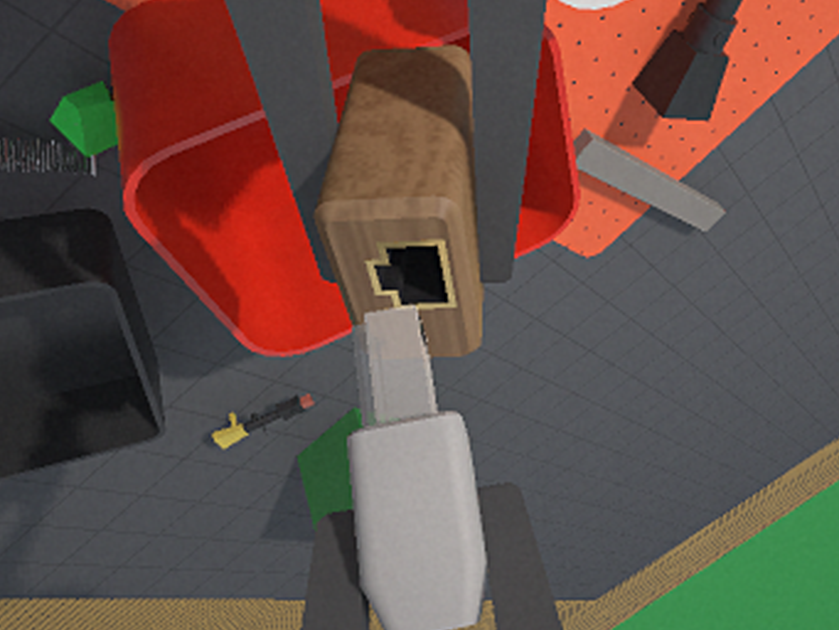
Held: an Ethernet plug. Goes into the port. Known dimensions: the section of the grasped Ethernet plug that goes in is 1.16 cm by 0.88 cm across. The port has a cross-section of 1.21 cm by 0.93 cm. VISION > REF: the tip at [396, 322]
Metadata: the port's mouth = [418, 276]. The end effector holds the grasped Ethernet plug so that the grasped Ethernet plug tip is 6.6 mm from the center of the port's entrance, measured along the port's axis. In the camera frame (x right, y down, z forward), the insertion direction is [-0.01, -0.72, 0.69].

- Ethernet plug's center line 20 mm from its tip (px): [416, 473]
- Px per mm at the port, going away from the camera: 4.8
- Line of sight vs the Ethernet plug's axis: 69 degrees
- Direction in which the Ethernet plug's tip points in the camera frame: [-0.20, -0.88, 0.42]
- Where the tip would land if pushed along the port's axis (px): [401, 286]
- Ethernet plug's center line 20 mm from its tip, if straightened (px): [377, 459]
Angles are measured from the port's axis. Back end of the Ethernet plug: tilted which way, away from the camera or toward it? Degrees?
Away from the camera, 16°
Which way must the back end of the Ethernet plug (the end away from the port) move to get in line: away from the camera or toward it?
Toward it
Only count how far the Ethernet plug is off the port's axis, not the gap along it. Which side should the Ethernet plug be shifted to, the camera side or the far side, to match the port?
The camera side, 2.5 mm.
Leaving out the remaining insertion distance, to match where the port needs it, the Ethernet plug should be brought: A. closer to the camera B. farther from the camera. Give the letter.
A
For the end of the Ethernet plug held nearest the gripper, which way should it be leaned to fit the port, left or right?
left
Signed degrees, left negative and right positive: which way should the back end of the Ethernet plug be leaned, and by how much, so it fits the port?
-14°
